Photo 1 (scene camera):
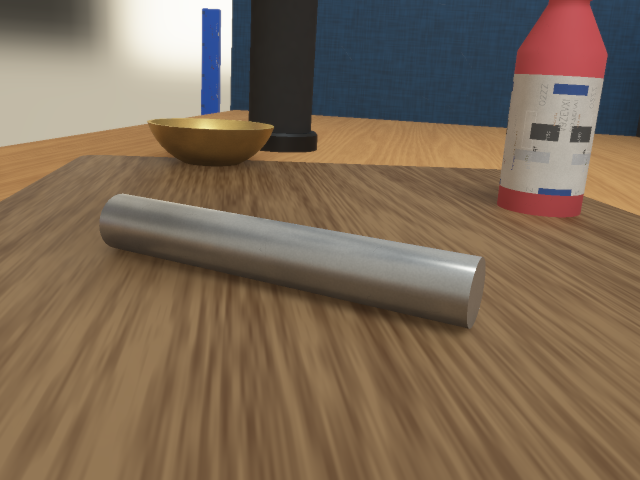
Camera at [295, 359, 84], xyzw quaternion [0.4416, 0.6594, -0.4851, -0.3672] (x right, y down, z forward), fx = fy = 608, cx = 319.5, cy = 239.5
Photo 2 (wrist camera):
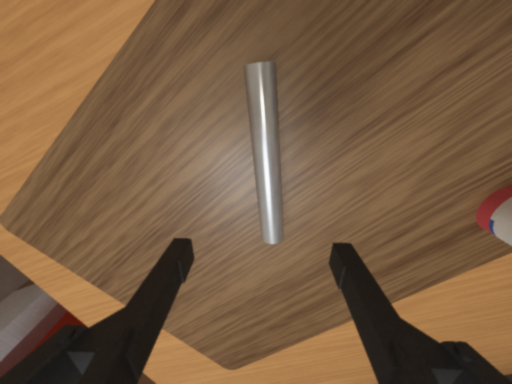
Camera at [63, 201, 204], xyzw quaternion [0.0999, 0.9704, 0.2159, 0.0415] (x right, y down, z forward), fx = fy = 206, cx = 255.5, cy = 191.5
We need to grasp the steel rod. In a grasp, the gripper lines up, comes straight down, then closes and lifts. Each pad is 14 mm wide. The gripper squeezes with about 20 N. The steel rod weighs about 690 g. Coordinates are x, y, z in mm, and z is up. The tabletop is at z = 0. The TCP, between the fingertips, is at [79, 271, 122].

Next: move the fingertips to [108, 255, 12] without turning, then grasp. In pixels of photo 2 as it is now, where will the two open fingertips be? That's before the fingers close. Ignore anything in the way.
[194, 164] and [265, 165]

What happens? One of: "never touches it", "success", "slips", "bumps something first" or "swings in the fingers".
bumps something first

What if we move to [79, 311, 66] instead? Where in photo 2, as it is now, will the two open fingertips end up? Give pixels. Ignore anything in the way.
[229, 241] and [314, 243]

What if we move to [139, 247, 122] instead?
[63, 228] and [201, 232]

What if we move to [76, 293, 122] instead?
[211, 278] and [338, 282]

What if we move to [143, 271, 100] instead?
[110, 240] and [217, 244]
